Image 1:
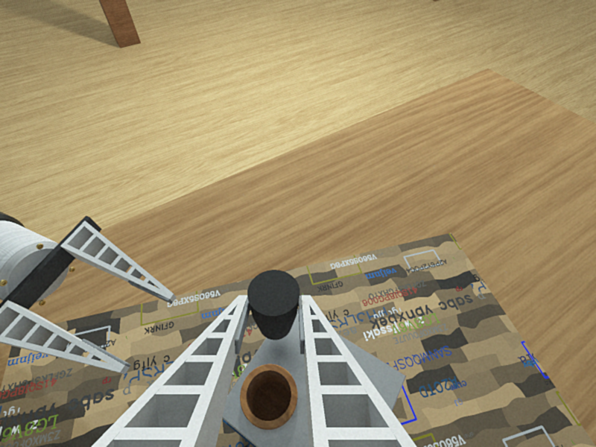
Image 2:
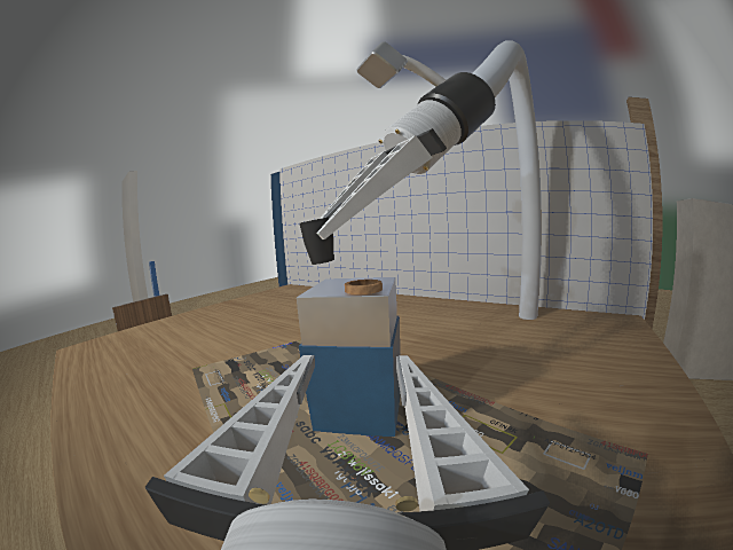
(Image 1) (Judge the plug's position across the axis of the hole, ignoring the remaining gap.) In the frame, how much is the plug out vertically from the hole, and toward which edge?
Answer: 33.7 mm, toward the top edge
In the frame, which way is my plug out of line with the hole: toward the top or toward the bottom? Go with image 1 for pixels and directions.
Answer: top
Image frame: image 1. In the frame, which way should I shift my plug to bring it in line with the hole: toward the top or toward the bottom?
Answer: bottom
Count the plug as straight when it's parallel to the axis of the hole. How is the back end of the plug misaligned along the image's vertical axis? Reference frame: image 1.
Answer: Tilted up
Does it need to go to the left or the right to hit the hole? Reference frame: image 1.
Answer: left
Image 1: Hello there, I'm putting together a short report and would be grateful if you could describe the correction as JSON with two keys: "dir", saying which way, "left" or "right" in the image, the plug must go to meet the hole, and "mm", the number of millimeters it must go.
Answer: {"dir": "left", "mm": 3.7}
